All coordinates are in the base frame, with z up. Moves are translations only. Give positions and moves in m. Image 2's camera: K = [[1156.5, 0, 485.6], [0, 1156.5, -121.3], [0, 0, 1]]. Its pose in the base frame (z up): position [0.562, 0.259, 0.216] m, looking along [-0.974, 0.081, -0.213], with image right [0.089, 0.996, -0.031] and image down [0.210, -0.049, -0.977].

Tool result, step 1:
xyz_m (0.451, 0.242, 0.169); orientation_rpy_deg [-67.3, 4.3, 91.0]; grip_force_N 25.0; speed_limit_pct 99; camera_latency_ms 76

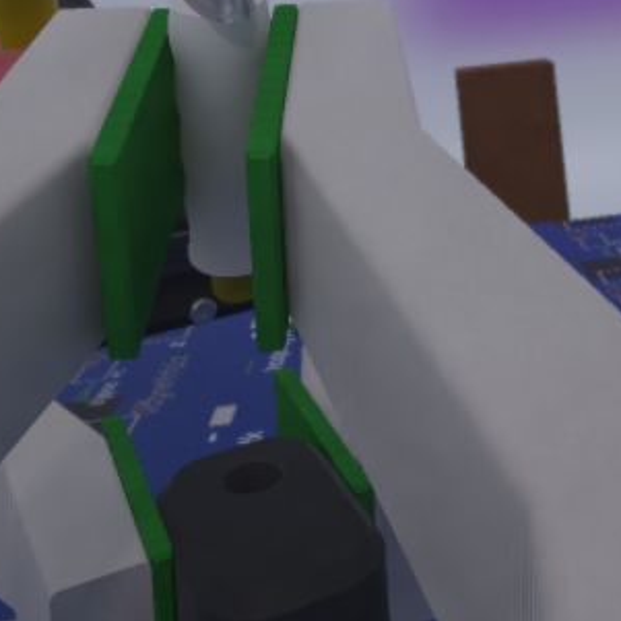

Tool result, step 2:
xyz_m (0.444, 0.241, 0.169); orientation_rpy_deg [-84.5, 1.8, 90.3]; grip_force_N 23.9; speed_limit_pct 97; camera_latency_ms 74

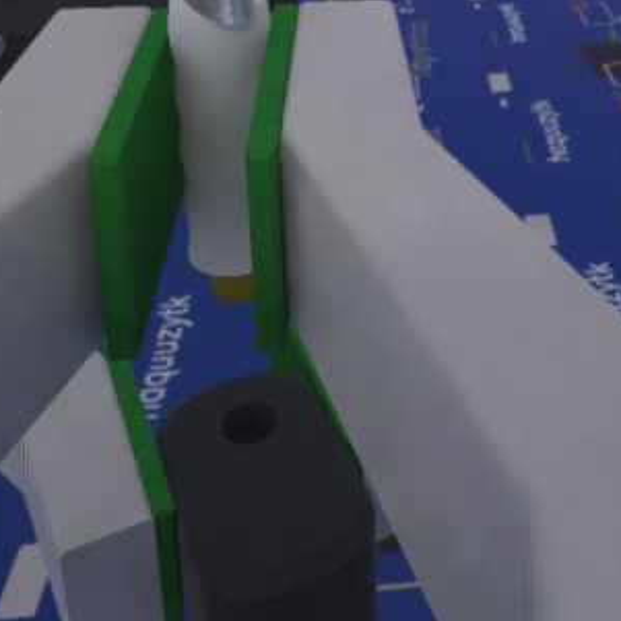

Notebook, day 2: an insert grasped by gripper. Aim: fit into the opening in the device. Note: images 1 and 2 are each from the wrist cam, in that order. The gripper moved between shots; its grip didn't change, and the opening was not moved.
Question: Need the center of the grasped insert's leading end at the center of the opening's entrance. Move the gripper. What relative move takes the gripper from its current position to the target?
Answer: (-0.009, -0.002, -0.023)

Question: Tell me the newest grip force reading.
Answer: 23.9 N

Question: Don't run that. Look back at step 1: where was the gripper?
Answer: (0.451, 0.242, 0.169)
